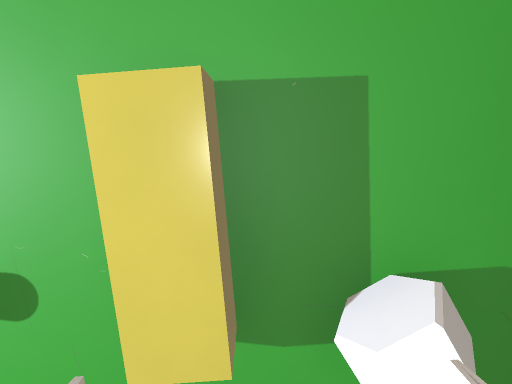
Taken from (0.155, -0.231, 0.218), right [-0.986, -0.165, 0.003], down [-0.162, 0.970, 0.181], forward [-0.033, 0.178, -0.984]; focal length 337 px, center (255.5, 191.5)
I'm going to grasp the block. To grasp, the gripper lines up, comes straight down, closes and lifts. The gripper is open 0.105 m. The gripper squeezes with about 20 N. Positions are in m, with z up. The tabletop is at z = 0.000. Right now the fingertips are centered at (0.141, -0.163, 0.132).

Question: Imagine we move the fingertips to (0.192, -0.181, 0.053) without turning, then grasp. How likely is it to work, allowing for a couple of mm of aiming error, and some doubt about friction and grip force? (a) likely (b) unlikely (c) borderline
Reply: b

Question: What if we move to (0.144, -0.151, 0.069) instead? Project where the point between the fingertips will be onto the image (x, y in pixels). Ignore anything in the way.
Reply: (251, 301)

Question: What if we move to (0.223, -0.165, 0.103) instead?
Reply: (40, 281)

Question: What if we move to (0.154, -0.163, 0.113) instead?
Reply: (224, 330)

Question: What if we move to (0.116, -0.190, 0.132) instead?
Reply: (370, 304)

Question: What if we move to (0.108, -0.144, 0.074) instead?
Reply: (324, 333)

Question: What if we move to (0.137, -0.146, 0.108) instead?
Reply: (265, 369)

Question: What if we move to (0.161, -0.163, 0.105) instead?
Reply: (209, 314)
